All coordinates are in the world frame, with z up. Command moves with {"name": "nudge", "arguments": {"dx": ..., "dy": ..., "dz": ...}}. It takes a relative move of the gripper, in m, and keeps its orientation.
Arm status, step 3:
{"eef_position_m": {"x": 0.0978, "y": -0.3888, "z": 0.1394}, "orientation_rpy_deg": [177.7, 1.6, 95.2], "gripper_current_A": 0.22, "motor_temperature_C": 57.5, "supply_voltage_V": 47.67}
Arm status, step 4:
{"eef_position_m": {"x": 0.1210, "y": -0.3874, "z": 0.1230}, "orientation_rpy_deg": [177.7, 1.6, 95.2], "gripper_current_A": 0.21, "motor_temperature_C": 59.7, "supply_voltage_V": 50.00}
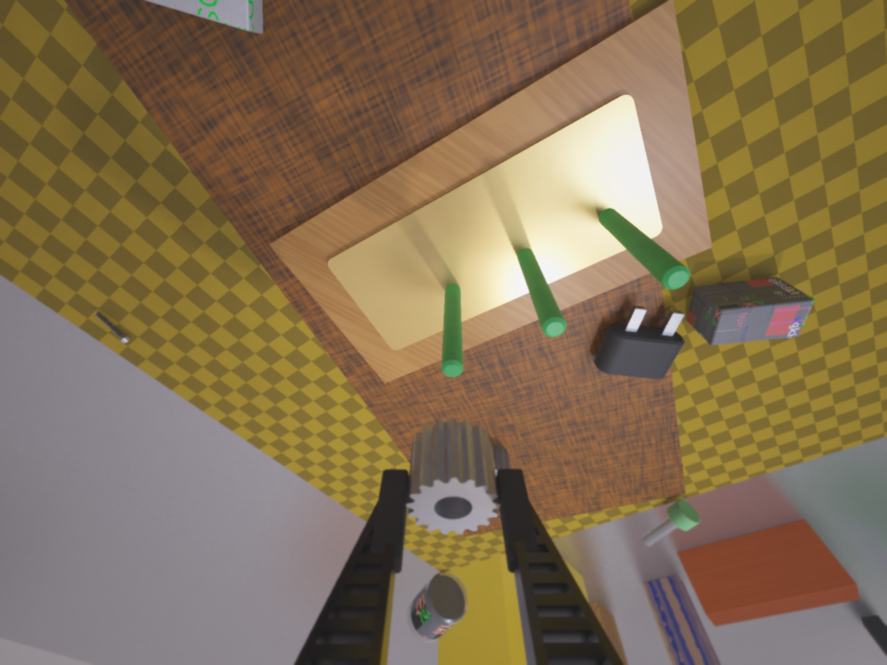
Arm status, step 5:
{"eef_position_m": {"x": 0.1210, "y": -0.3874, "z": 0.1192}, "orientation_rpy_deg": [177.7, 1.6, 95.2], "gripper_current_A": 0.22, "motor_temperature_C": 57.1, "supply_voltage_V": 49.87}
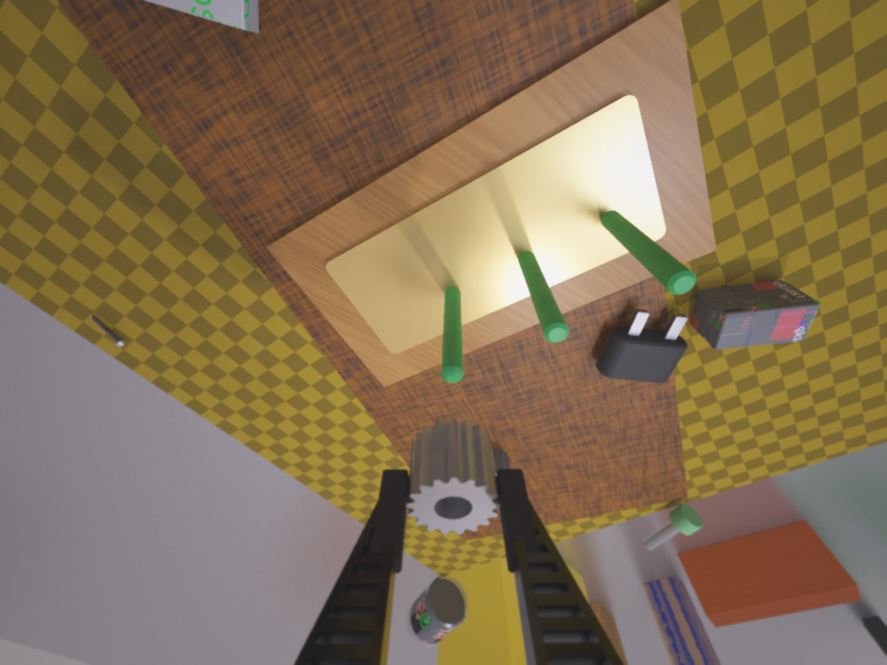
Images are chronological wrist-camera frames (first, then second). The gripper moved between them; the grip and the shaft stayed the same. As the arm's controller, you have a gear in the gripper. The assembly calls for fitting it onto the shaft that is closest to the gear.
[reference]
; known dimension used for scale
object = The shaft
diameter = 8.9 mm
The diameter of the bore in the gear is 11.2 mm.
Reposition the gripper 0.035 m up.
{"name": "nudge", "arguments": {"dx": 0.0000, "dy": 0.0000, "dz": 0.0350}}
